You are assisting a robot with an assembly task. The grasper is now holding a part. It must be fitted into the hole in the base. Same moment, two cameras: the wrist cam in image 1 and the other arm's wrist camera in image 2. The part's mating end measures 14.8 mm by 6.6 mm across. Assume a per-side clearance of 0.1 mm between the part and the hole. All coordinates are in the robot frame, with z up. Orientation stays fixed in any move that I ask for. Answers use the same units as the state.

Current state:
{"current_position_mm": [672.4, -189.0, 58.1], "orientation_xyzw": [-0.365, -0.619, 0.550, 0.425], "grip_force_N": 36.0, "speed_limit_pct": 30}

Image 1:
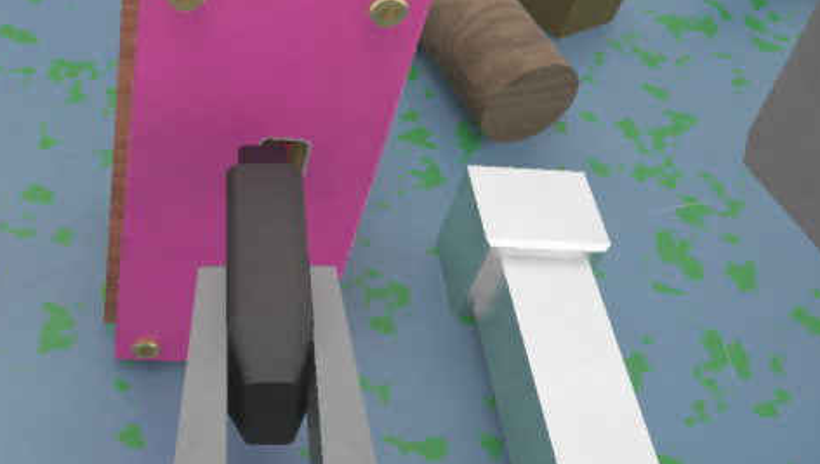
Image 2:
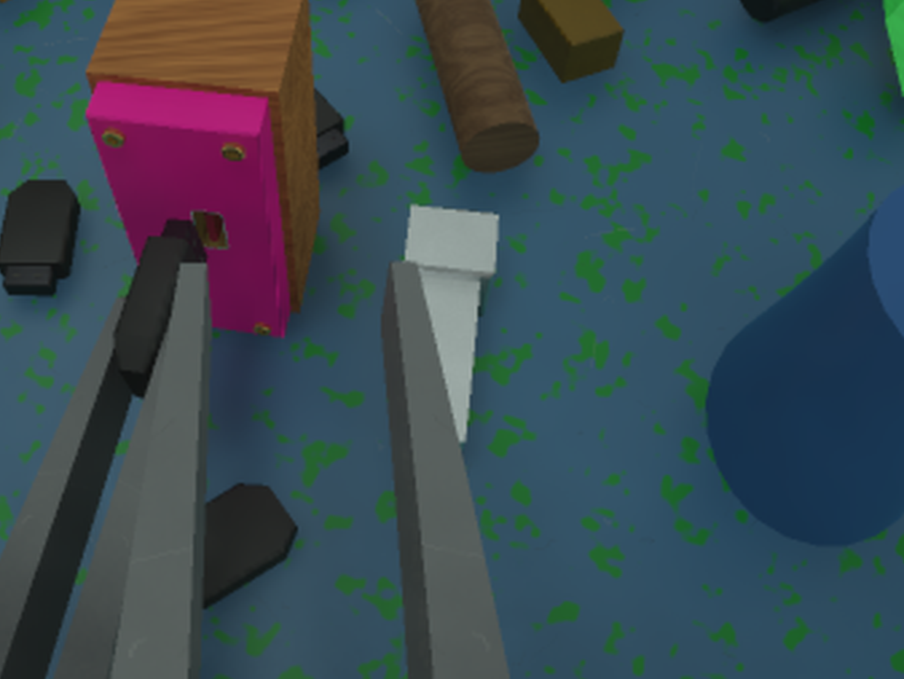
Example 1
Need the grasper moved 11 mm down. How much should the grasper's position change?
[0.0, 0.0, -11.0]
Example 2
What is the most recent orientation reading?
[-0.365, -0.619, 0.550, 0.425]
